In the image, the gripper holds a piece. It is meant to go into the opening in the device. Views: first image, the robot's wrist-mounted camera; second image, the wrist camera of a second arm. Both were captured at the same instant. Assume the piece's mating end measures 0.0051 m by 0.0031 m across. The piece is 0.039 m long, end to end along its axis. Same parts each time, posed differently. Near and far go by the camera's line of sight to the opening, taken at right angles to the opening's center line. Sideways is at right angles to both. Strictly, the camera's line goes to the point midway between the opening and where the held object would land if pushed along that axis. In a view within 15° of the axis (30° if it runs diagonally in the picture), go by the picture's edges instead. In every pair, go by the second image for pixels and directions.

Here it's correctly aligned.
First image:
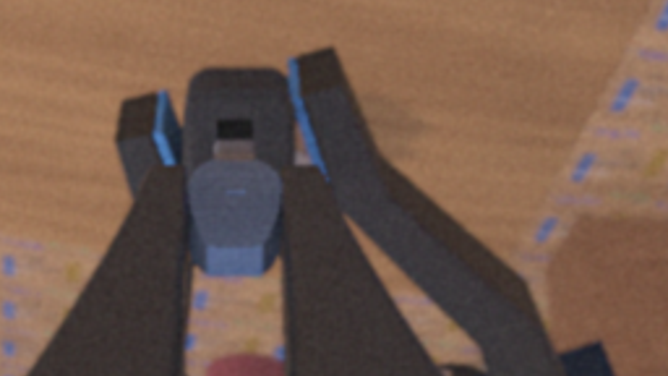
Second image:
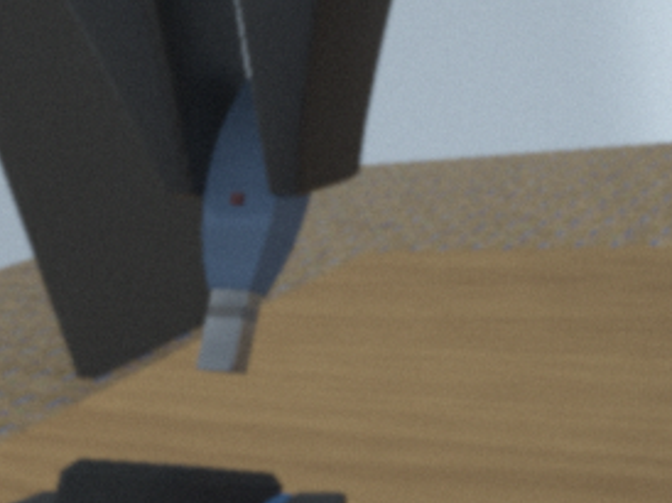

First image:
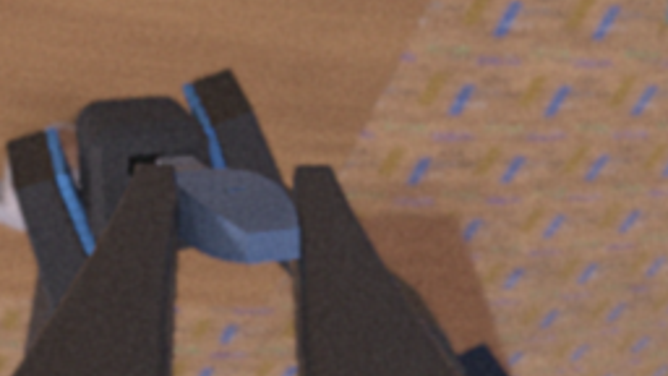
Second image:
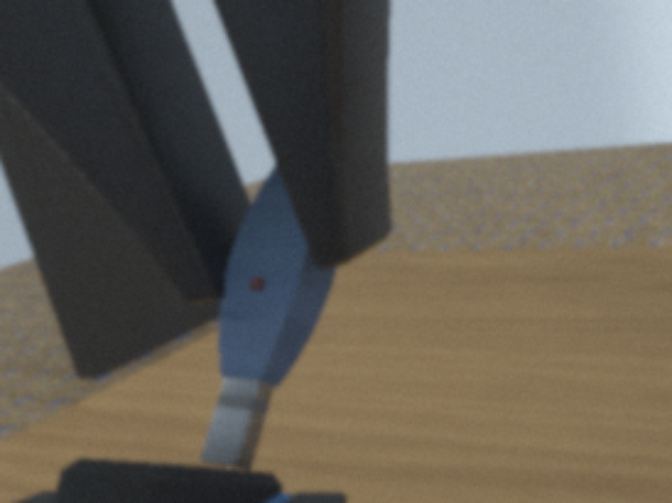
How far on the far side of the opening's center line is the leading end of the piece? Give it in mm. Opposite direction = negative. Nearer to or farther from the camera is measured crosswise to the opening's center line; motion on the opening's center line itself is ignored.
-3
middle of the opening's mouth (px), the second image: (201, 466)
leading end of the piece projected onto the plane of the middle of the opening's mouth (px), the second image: (224, 469)
